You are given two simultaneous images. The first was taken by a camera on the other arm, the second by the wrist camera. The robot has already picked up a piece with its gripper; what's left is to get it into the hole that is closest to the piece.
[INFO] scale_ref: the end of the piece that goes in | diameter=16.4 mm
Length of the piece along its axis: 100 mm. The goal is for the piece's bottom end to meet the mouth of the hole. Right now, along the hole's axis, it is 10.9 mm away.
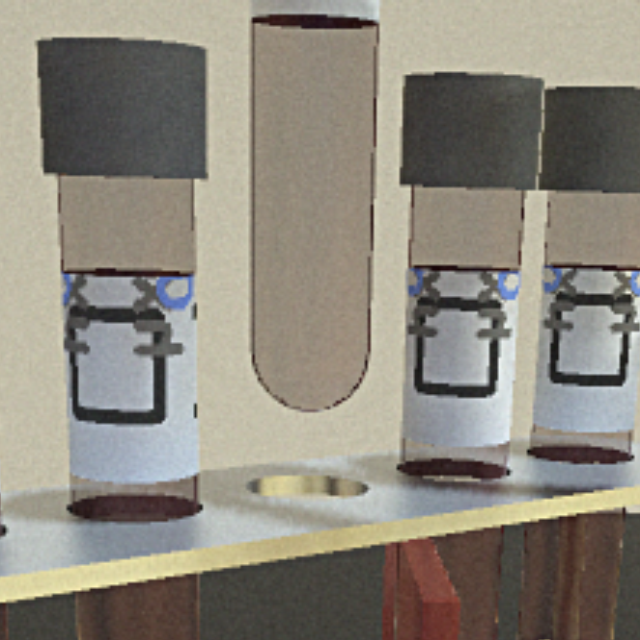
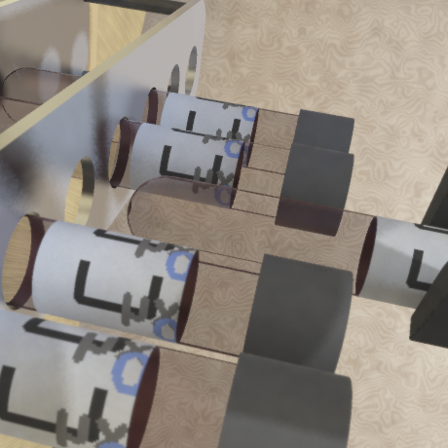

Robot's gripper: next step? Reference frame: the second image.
It's lined up and straight, so guide it straight in.
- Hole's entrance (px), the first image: [307, 487]
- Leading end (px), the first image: [309, 410]
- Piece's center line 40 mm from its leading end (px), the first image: [313, 101]
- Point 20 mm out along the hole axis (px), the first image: [309, 343]
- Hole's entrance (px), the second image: [80, 198]
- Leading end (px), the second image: [129, 208]
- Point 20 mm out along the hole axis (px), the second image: [171, 216]
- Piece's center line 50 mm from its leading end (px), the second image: [368, 256]
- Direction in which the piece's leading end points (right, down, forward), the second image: [-0.97, -0.21, 0.12]
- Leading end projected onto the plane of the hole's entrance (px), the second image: [80, 198]
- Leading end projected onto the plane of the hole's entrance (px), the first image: [308, 487]
